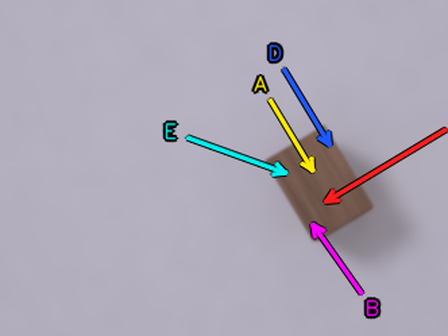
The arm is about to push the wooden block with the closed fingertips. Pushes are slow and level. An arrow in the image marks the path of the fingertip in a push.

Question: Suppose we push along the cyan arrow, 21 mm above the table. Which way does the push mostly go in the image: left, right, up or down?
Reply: right

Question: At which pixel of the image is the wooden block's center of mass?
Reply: [321, 186]

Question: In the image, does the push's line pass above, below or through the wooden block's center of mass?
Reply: Through it

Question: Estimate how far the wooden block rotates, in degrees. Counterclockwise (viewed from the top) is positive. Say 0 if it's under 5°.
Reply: 0
